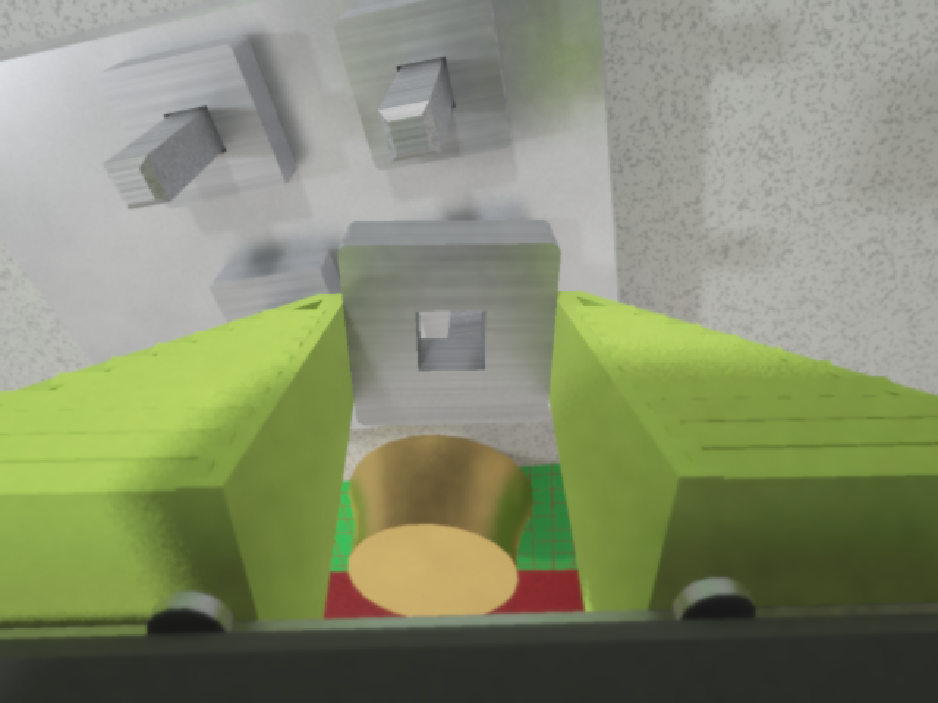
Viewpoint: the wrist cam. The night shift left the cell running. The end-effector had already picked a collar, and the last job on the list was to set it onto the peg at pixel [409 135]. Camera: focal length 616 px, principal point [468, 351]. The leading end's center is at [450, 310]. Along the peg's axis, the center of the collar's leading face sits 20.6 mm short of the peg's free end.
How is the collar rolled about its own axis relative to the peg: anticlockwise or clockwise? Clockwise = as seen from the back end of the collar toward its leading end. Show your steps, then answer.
Across its leading end, its midline runs from [355, 312] to [544, 309]
Matched to the peg, that would run from [359, 328] to [543, 292]
So it's rolled about 11° clockwise
=> clockwise
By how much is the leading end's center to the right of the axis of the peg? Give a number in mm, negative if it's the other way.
12.9
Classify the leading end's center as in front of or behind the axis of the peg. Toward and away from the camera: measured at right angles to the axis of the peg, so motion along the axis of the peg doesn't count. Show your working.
Leading end at [450, 310], peg at [409, 135]
Gap along the axis ≈ 20.6 mm
Pushed straight on, it lands at [458, 249]
Its miss has a component of 98.4 px away from the viewer
Scale that way ≈ 5.25 px/mm
Offset = 98.4 / 5.25 = 18.7 mm
=> behind
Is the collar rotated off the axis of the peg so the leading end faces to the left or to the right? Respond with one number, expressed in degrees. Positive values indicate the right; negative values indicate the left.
-3
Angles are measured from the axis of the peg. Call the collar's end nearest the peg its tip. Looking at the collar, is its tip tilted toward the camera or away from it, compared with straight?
away
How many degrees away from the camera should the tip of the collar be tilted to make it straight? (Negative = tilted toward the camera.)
-8°
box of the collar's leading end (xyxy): [346, 218, 551, 390]
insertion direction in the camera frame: [0.05, -0.62, 0.79]
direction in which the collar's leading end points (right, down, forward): [-0.03, -0.51, 0.86]
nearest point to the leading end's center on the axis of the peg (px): [390, 184]
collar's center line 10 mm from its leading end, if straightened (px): [445, 348]
